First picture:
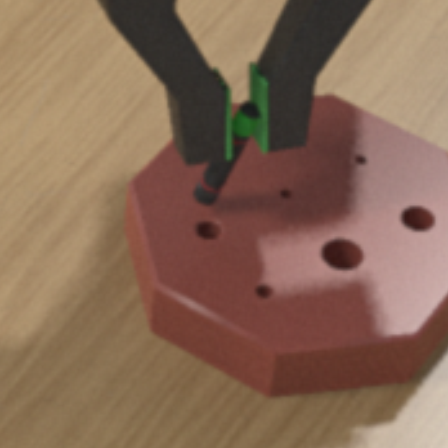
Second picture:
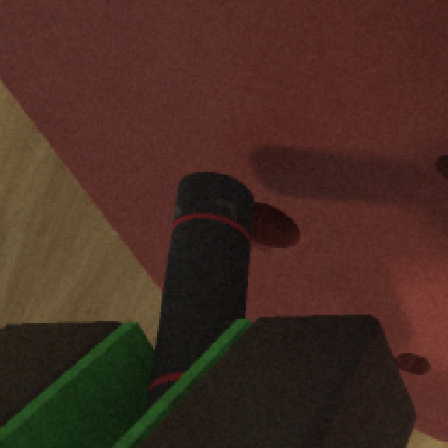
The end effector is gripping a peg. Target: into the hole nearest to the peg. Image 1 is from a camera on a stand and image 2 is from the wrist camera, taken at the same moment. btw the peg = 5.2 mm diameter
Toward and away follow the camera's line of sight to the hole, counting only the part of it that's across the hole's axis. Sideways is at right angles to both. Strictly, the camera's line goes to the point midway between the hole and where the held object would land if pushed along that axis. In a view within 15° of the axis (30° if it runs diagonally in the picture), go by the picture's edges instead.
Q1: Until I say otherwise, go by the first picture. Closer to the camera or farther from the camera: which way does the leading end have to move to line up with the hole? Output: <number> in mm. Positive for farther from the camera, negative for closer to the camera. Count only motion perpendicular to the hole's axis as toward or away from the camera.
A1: -6.1
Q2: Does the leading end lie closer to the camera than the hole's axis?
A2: No
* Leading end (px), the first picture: (204, 196)
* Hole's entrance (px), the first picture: (209, 229)
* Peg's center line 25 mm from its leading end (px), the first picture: (245, 120)
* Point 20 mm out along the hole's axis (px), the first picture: (216, 164)
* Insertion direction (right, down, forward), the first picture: [-0.02, 0.69, 0.72]
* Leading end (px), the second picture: (216, 196)
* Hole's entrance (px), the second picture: (265, 228)
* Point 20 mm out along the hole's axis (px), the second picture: (172, 398)
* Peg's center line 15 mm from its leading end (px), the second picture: (201, 335)
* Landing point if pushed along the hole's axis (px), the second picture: (233, 170)
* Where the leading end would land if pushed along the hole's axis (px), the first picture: (203, 207)
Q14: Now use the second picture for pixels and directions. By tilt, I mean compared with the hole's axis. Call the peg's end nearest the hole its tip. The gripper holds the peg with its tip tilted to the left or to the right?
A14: The tip is tilted to the left.
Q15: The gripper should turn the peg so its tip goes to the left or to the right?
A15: So the tip goes to the right.
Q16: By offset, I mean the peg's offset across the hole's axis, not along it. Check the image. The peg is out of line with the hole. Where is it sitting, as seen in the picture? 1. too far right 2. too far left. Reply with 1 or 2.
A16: 2
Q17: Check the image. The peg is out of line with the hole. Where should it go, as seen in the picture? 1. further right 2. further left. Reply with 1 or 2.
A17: 1
